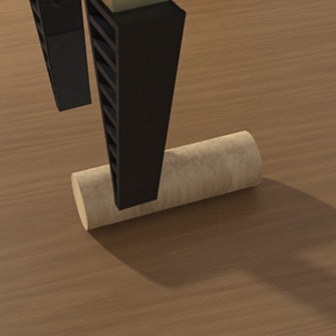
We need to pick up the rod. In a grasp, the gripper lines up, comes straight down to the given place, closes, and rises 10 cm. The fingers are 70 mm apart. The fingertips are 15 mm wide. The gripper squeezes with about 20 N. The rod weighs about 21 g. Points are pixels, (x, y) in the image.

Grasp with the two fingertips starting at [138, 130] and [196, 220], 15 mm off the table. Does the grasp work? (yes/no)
yes
